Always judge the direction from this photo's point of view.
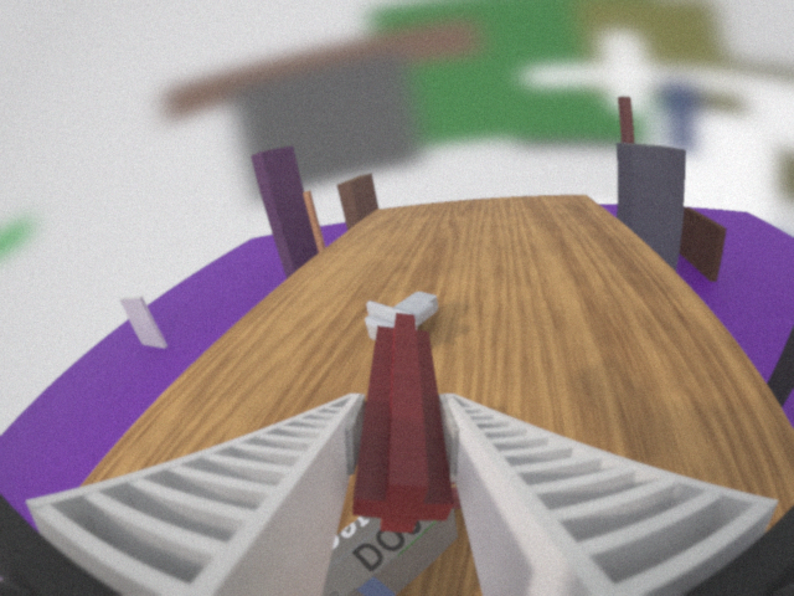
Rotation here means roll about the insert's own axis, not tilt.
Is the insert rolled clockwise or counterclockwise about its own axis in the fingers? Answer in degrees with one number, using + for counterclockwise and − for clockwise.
-7.3
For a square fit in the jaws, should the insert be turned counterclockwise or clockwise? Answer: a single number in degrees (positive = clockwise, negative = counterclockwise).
-7.3
